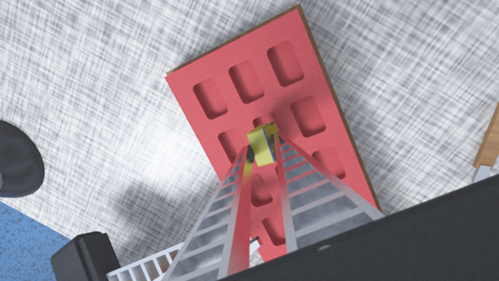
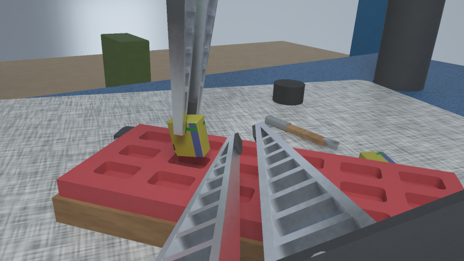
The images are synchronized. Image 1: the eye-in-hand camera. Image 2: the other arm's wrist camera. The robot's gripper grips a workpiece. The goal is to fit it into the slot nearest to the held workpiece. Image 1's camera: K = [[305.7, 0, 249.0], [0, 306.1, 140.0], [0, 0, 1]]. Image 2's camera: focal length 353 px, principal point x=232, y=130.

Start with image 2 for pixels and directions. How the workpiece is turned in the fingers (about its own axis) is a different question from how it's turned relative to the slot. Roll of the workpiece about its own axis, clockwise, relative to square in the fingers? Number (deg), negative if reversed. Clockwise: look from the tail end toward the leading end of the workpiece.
6
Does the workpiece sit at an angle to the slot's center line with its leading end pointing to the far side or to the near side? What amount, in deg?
2° to the far side
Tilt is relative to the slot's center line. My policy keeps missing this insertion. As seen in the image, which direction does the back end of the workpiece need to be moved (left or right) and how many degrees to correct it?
Right, 11 degrees
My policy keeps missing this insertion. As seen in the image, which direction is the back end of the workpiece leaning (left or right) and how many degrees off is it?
Left, 11 degrees
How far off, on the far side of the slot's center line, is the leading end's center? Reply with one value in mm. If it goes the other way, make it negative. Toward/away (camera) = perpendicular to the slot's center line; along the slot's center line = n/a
-0.4
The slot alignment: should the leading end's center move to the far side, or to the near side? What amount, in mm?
0.4 mm to the far side
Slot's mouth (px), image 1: x=270, y=132
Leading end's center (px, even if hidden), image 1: x=271, y=138
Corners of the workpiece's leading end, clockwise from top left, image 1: x=260, y=126, x=273, y=122, x=283, y=150, x=269, y=153
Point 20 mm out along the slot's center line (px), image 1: x=266, y=143
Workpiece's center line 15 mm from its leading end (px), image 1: x=264, y=144
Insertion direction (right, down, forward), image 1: [0.16, -0.34, 0.93]
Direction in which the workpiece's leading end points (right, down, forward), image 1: [0.32, -0.23, 0.92]
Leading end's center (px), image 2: x=193, y=153
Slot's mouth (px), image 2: x=189, y=160
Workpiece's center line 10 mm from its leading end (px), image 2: x=189, y=138
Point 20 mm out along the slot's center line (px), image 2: x=189, y=130
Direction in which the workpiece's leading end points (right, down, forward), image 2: [0.15, 0.89, 0.43]
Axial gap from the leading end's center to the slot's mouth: 5.1 mm
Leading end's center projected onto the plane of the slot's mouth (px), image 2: x=193, y=160
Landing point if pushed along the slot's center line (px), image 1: x=272, y=135
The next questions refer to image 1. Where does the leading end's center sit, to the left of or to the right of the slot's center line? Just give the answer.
Right
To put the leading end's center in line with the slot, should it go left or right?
Left
